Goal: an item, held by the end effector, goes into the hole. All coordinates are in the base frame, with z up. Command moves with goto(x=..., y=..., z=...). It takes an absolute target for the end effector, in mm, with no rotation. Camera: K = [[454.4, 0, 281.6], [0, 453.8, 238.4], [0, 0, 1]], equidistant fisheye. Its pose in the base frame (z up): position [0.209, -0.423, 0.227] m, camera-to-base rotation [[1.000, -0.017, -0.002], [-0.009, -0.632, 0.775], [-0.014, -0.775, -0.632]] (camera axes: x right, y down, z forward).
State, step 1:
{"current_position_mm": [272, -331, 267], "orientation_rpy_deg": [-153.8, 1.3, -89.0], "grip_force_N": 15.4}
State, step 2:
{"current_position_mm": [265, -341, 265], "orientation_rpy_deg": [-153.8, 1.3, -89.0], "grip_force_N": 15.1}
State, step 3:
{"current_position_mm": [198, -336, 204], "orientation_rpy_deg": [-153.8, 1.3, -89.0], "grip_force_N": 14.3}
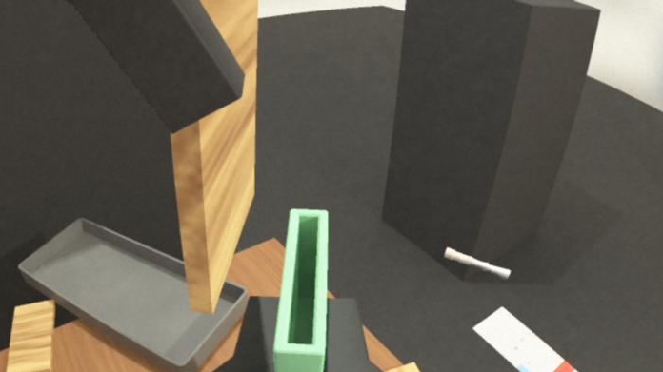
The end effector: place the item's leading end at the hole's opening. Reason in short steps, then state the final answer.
Now at [198, -336, 204]
Move by [20, -1, -8]
x: 198 + 20 = 218
y: -336 - 1 = -337
z: 204 - 8 = 196
=> goto(x=218, y=-337, z=196)
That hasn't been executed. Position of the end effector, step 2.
[265, -341, 265]
